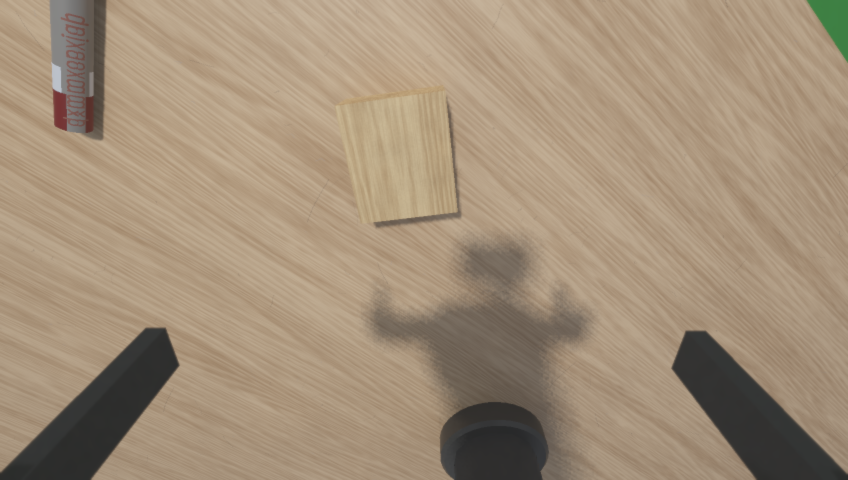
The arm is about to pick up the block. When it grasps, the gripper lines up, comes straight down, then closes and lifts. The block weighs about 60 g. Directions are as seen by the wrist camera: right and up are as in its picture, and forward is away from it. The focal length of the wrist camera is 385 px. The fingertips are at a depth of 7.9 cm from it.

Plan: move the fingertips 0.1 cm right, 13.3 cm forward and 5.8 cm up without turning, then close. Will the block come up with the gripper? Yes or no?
Yes
